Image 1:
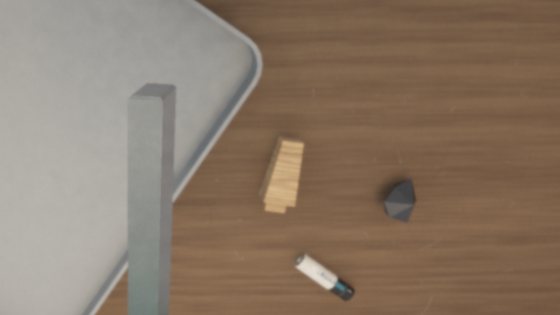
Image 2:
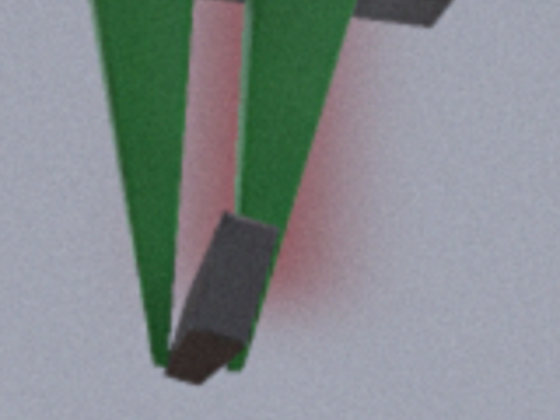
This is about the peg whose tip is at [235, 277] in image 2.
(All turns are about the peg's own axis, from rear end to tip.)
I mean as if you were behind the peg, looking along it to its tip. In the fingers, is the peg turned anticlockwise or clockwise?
anticlockwise
